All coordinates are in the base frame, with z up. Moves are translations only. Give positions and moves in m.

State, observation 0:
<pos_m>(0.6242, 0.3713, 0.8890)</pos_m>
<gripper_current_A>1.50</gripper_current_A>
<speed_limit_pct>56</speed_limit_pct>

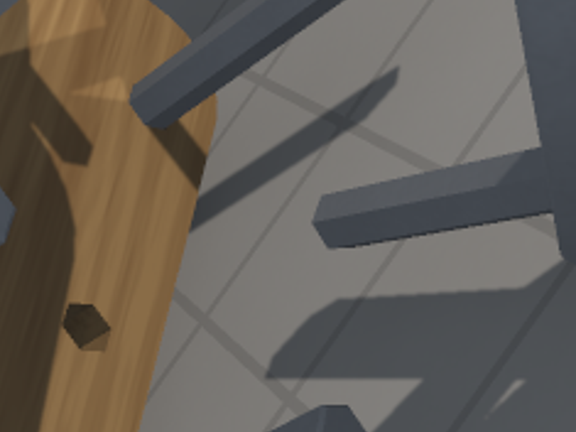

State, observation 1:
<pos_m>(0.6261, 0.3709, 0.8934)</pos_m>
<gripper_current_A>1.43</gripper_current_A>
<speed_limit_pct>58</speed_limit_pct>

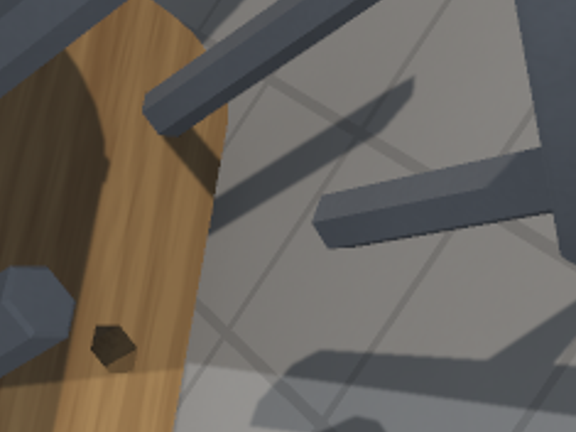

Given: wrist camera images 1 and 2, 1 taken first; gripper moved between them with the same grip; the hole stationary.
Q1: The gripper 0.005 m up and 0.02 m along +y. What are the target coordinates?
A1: (0.6261, 0.3909, 0.8984)
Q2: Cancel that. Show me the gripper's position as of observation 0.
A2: (0.6242, 0.3713, 0.8890)
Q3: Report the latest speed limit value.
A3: 58%
